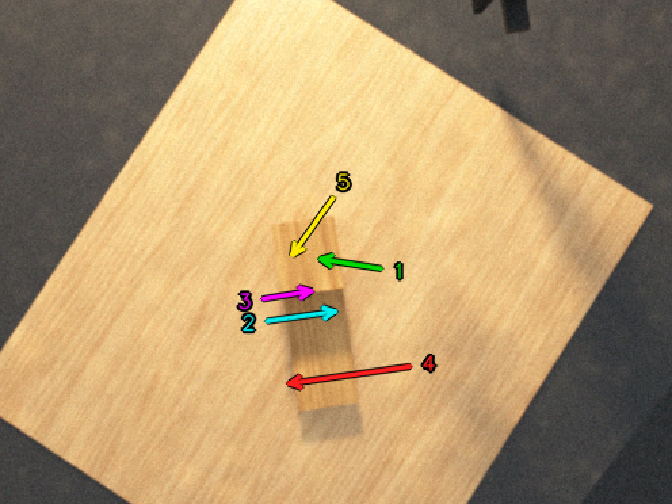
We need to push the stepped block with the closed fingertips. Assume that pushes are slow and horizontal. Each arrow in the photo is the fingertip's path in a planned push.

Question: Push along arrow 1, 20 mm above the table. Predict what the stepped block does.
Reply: It slides, and turns counterclockwise by about 10° (seen from above).

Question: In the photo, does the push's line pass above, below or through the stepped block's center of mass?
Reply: Above it

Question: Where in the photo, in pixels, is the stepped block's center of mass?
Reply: [312, 290]

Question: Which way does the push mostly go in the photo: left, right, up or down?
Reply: left

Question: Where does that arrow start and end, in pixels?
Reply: From [380, 268] to [320, 259]
